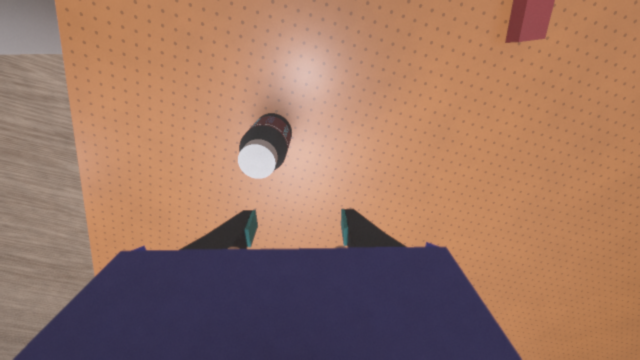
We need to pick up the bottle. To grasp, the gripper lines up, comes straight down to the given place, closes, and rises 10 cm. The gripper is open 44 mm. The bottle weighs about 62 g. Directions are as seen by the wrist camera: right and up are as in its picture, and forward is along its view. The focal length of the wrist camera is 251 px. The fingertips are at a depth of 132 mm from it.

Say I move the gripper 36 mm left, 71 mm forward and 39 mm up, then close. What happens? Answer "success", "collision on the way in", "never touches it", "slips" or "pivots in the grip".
success

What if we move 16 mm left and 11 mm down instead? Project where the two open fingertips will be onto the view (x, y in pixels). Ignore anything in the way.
(226, 237) and (309, 236)

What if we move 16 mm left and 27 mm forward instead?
(242, 211) and (312, 210)

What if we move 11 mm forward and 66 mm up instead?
(262, 98) and (339, 97)

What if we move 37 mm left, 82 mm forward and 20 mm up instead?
(237, 179) and (289, 179)

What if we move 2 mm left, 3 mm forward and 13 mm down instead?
(255, 241) and (337, 240)

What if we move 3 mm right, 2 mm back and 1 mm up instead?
(261, 215) and (346, 214)

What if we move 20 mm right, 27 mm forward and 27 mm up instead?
(298, 168) and (368, 168)

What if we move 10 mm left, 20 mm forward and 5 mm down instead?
(249, 221) and (321, 220)
